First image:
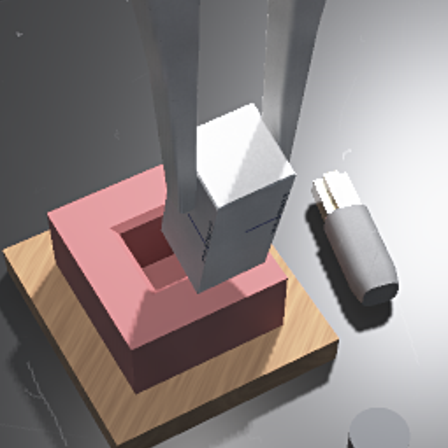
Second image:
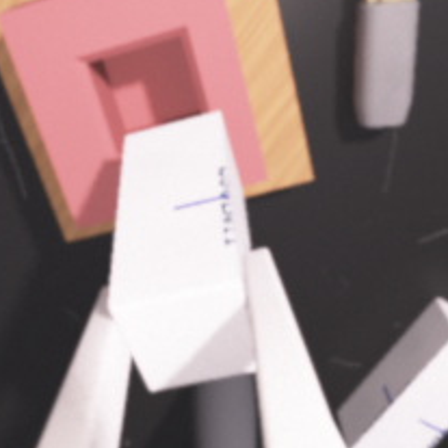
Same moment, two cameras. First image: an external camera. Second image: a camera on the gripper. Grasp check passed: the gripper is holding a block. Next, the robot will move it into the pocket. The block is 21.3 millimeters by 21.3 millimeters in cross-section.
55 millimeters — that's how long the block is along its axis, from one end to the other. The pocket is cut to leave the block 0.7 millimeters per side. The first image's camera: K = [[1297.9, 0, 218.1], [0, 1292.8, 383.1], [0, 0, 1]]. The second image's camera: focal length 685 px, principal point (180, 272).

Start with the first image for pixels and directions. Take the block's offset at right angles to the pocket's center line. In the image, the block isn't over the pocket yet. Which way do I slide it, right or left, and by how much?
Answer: Left, 12 mm
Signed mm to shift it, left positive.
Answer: 12 mm
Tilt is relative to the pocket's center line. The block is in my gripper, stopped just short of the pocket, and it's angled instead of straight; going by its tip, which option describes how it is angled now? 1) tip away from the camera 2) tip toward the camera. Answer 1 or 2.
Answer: 1
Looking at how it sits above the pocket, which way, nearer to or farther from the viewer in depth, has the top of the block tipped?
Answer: Toward the viewer
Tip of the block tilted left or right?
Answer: Left
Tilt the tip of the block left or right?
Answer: Right
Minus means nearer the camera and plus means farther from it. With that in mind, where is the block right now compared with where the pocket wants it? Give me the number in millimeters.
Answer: -10 mm
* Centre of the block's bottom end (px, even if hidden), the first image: (212, 246)
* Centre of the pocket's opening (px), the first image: (171, 242)
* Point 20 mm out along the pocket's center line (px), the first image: (170, 199)
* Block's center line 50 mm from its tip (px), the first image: (233, 165)
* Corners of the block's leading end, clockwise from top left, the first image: (163, 231), (227, 202), (262, 262), (198, 292)
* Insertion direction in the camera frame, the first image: [-0.01, 0.50, 0.87]
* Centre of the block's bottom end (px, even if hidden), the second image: (185, 163)
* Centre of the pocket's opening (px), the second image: (147, 99)
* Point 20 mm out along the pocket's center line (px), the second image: (140, 122)
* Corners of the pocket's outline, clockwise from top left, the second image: (84, 64), (180, 36), (206, 133), (116, 157)
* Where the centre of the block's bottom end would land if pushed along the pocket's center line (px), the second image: (186, 149)
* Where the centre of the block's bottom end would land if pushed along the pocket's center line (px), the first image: (212, 269)
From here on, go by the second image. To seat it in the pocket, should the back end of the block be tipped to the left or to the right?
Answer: left
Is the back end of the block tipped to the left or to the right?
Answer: right
